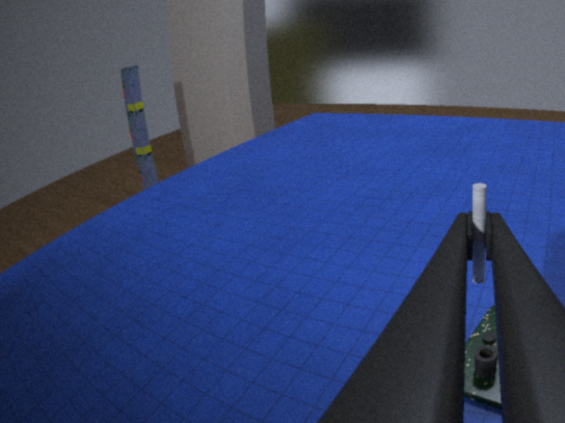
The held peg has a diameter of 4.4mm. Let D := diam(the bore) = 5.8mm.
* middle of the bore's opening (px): (486, 353)
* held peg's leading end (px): (478, 280)
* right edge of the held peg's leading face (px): (484, 280)
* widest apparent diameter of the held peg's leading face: 12 px
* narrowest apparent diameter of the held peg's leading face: 7 px
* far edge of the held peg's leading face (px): (478, 276)
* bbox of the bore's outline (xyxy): [478, 348, 493, 358]
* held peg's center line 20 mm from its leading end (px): (479, 232)
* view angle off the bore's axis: 43°
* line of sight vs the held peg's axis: 54°
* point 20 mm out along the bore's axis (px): (487, 317)
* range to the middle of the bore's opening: 16.5 cm
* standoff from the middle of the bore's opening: 35.1 mm
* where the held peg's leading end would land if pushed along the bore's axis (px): (477, 347)
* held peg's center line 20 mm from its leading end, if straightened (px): (478, 232)
